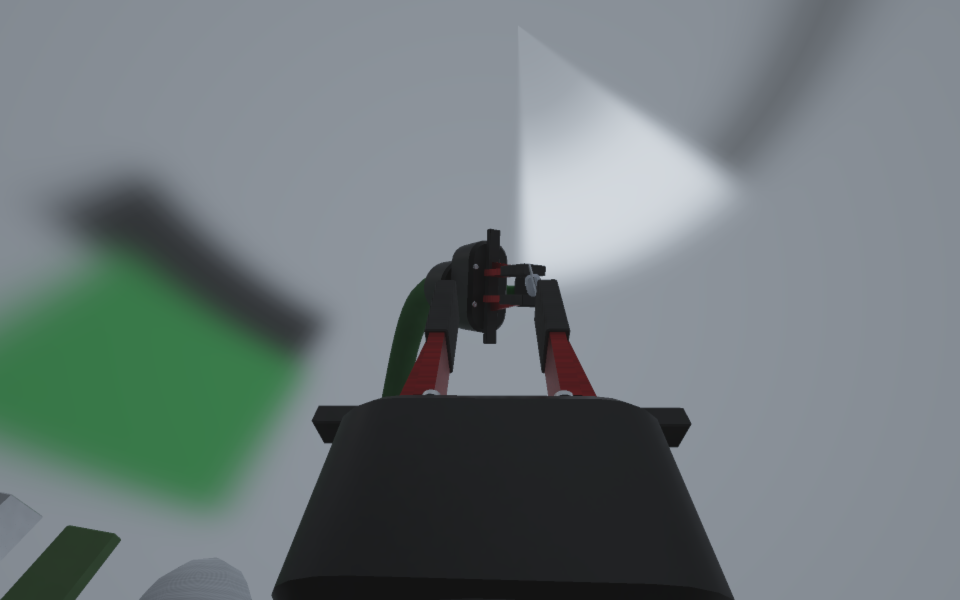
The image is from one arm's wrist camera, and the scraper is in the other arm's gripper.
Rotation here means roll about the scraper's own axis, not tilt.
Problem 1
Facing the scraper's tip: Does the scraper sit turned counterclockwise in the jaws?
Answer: Yes
